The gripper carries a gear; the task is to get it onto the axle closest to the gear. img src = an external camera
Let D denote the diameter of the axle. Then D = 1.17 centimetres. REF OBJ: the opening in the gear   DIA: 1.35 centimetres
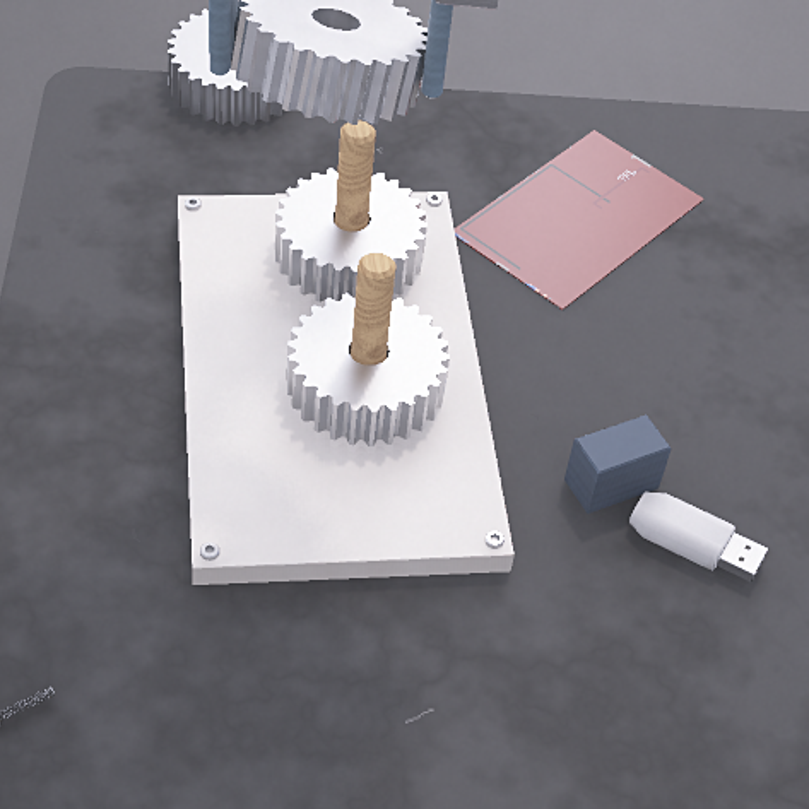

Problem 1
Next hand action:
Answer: Swing the gear's tail end 8° left and 14° to the near side, pivoting on its leading end. Move the gear 19.4 mm right and 2.8 mm to the near side. Then guide it straight on.
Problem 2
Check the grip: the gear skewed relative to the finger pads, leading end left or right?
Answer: Left
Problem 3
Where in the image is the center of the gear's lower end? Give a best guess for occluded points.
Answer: (323, 78)
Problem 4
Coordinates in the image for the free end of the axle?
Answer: (377, 262)
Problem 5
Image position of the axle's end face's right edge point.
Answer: (391, 263)
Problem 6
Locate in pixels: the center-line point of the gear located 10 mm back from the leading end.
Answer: (330, 44)
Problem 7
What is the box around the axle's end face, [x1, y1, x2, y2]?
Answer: [362, 252, 391, 272]
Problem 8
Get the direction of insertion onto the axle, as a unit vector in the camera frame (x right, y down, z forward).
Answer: [-0.06, 0.61, 0.79]
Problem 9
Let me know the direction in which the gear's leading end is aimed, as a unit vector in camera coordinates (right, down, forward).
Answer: [-0.21, 0.76, 0.61]
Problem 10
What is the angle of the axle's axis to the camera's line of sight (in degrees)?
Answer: 46
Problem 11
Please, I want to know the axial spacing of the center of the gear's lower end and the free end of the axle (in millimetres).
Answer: 65.4
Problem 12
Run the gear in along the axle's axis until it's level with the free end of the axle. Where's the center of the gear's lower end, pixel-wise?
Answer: (314, 251)
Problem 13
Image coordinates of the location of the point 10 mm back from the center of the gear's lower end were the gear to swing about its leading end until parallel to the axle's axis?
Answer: (325, 48)
